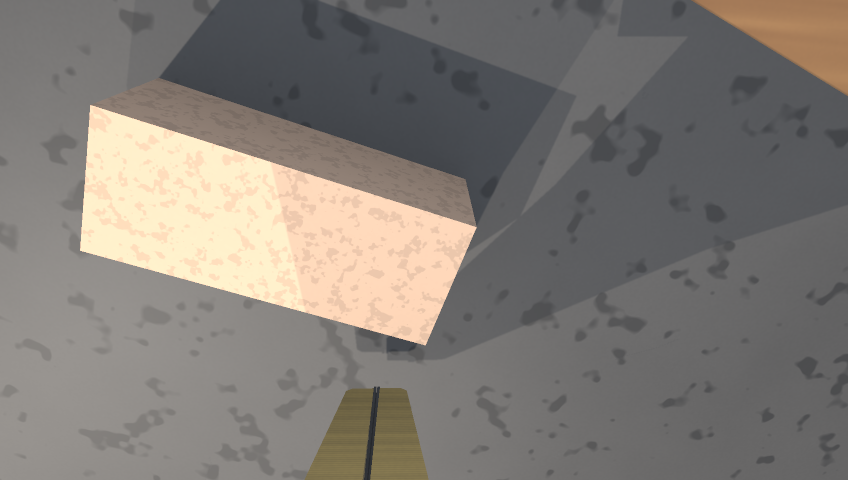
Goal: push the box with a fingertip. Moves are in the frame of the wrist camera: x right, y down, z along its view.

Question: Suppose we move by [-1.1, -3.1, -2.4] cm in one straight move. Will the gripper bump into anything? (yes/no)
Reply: yes
